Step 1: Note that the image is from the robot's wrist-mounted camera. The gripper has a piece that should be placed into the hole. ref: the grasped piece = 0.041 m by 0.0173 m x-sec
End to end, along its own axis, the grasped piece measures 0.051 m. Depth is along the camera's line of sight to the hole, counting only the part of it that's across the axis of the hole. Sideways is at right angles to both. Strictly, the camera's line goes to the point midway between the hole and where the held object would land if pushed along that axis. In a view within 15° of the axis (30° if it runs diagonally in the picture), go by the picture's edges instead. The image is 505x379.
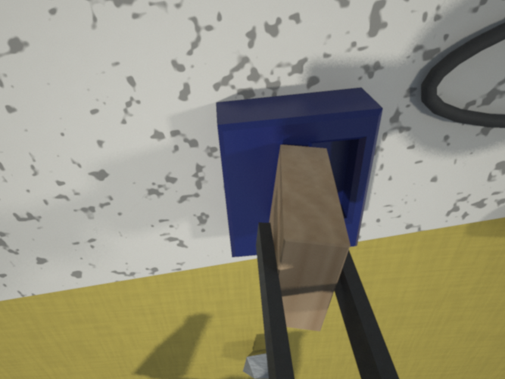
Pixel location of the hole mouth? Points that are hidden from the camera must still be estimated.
(332, 186)
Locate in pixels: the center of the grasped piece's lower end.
(295, 188)
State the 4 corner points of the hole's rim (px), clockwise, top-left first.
(313, 145), (361, 141), (348, 221), (307, 224)
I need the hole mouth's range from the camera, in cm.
15.5 cm
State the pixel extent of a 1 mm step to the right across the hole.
2.4
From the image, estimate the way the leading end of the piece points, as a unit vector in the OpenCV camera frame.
[0.12, -0.57, 0.81]
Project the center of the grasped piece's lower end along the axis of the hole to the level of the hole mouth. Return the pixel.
(293, 183)
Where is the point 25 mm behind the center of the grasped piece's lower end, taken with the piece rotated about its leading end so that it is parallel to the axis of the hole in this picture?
(309, 230)
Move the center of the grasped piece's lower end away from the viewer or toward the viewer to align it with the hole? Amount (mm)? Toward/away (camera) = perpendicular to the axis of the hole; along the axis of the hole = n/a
9.2 mm away
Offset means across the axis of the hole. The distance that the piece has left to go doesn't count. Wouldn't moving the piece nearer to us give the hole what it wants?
No
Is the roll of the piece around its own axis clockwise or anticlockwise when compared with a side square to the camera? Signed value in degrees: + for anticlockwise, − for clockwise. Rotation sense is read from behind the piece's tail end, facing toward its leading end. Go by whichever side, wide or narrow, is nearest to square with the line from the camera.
-12
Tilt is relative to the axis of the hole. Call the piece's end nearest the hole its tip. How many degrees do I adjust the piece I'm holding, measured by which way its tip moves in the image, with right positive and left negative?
-8°
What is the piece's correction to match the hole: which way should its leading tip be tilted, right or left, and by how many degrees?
Left, 8 degrees
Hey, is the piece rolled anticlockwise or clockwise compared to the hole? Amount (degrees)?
7° clockwise
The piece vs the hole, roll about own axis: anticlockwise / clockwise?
Clockwise
